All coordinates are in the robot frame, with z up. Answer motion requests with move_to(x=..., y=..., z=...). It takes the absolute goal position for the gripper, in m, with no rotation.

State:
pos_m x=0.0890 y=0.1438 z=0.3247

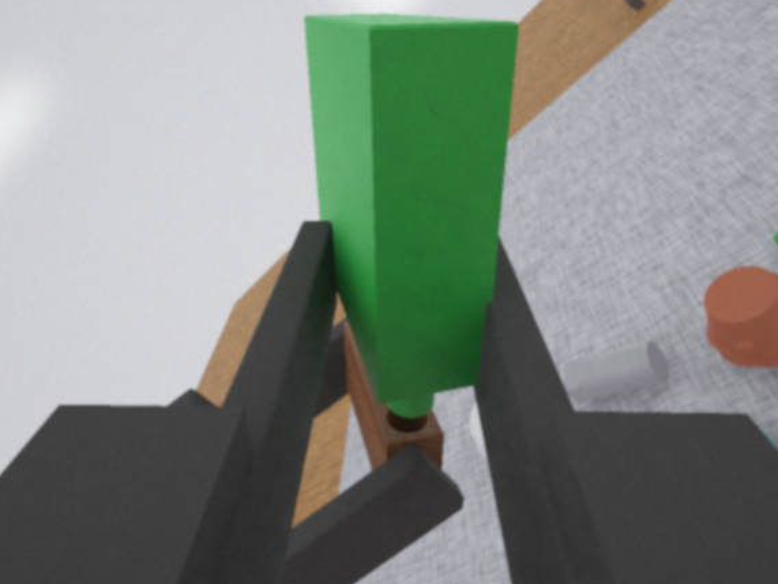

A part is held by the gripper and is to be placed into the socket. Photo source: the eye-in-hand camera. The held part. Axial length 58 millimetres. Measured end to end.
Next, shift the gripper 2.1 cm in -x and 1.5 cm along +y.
move_to(x=0.0680, y=0.1588, z=0.3247)
